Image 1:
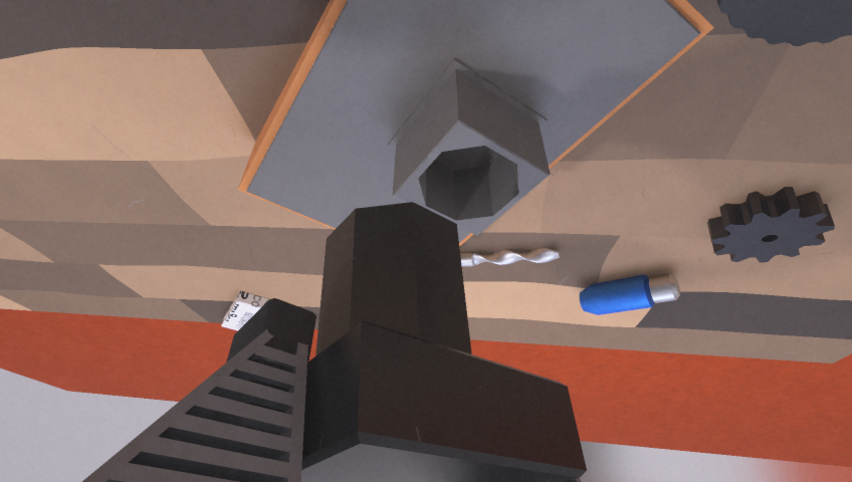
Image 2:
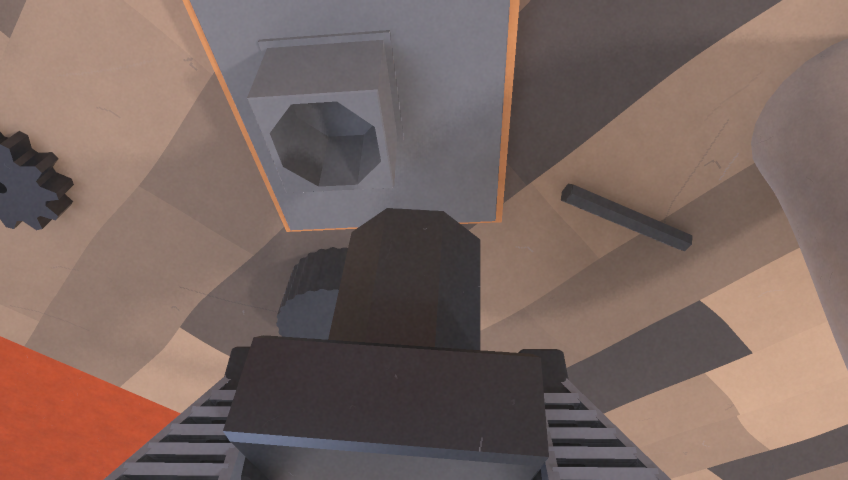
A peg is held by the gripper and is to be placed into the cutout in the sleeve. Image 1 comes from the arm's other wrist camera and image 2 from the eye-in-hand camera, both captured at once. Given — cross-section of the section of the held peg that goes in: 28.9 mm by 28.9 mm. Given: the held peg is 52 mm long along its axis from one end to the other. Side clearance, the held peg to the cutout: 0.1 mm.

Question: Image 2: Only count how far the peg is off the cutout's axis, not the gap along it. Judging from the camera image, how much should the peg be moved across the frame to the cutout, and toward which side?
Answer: 25 mm toward the left

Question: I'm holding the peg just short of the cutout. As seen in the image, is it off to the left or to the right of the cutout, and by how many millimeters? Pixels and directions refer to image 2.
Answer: To the right, 25 mm

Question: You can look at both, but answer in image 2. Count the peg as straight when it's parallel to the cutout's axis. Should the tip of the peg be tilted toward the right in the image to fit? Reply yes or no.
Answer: no

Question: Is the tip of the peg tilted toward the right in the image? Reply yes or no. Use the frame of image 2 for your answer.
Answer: yes
